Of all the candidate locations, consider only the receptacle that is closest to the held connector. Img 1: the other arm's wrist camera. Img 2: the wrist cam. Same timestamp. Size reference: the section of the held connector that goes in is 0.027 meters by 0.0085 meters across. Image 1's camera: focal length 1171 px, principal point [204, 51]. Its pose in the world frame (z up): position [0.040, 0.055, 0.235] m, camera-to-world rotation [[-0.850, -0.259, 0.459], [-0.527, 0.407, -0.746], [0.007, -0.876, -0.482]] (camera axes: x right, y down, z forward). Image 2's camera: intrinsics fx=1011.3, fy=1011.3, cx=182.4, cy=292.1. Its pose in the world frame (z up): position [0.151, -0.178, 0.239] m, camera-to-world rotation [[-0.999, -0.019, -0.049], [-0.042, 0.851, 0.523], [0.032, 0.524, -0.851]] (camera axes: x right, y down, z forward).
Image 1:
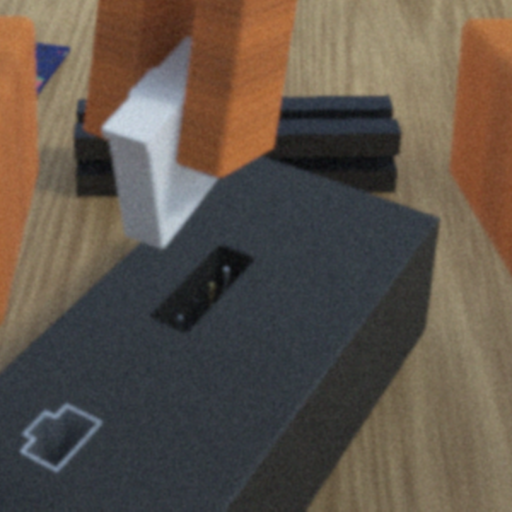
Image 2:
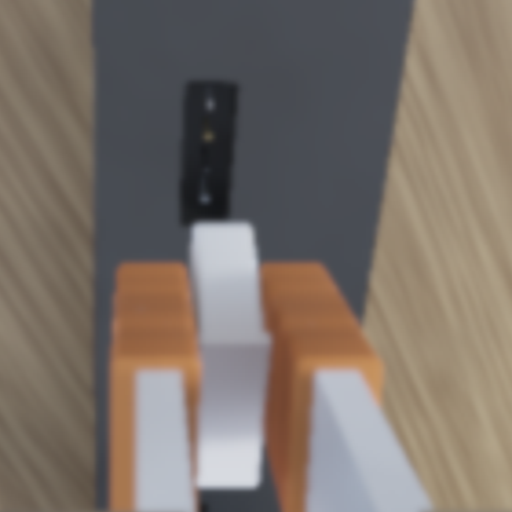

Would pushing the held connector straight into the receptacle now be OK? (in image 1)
Not yet. Swing the held connector's tail end 4.5 degrees right and 7.9 degrees farther from the camera, pivoting on its leading end. Move the held connector 4.6 mm right and 8.8 mm farther from the camera. Then push it straight in.
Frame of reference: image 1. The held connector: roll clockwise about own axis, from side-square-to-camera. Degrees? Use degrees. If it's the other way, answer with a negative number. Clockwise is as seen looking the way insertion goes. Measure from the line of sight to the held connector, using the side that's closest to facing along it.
35.2
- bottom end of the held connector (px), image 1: [180, 196]
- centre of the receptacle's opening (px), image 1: [204, 286]
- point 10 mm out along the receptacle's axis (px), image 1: [204, 248]
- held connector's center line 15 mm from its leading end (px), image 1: [173, 135]
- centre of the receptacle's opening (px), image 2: [207, 157]
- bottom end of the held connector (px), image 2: [218, 293]
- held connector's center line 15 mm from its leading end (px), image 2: [224, 361]
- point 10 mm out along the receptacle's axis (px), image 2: [210, 181]
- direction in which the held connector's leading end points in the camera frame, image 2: [-0.03, -0.65, 0.76]
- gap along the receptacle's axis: 29.4 mm
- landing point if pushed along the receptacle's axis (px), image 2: [208, 207]
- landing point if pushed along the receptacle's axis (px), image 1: [181, 315]
